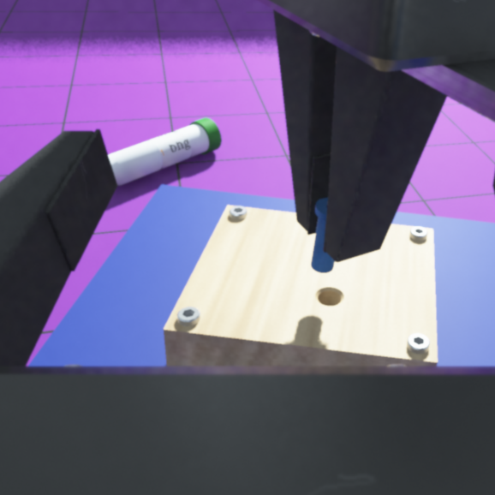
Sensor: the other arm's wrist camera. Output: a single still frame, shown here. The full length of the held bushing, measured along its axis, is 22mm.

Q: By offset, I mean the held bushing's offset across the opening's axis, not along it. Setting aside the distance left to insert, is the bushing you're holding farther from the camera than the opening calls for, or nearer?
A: Farther

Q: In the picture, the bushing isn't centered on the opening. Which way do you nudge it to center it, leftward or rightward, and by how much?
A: Rightward, 3.0 mm

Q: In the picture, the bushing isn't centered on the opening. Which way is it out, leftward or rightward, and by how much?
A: Leftward, 3.0 mm
